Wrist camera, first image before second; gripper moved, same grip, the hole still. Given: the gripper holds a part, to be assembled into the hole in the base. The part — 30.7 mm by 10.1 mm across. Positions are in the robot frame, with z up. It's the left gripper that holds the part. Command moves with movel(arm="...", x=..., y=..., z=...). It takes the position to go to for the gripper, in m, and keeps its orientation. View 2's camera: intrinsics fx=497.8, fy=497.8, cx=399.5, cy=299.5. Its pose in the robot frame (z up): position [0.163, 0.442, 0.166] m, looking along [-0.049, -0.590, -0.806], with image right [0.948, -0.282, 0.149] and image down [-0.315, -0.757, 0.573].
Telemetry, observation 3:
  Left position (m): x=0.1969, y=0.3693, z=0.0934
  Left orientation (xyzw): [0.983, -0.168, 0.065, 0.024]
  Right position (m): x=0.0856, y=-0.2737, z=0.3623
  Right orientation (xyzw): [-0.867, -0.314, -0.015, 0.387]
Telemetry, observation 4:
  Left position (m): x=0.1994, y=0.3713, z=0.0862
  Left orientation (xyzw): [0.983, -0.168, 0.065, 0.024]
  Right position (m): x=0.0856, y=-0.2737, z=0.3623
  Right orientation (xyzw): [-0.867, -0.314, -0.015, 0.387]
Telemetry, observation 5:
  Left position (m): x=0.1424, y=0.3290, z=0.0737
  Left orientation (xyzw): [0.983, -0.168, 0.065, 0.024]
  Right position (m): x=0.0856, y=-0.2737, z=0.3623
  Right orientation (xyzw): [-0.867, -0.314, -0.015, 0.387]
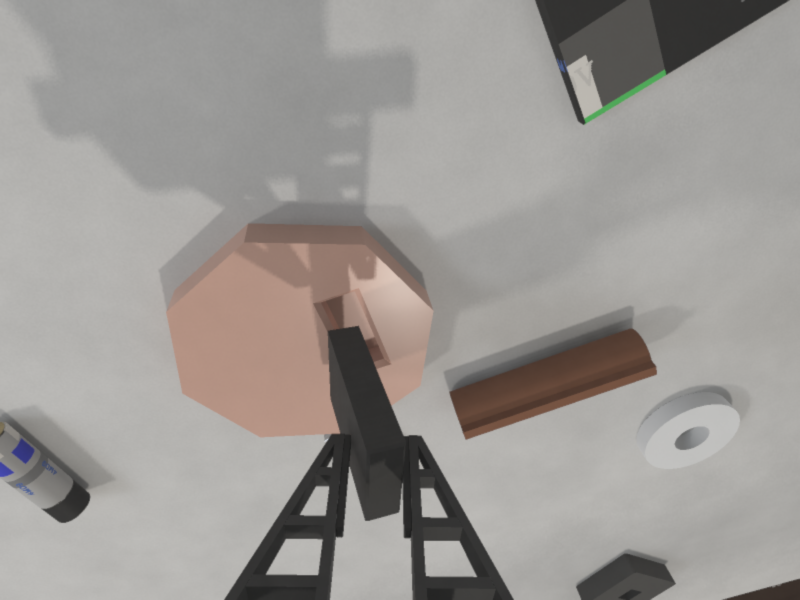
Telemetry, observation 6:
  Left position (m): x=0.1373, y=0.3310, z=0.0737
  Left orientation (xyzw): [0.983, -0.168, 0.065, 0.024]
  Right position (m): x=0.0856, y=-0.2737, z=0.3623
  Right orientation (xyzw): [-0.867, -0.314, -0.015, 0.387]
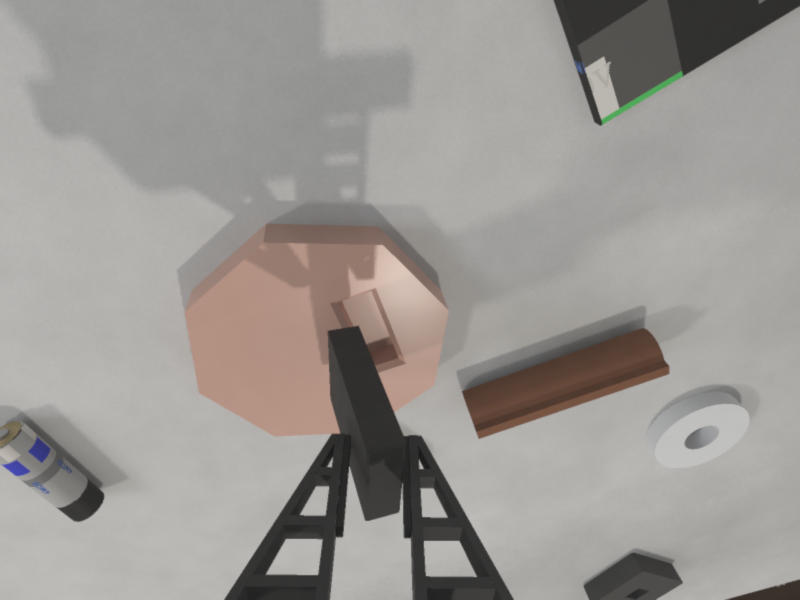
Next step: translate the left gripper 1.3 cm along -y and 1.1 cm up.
movel(arm="left", x=0.1373, y=0.3180, z=0.0847)
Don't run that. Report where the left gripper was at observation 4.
x=0.1994, y=0.3713, z=0.0862
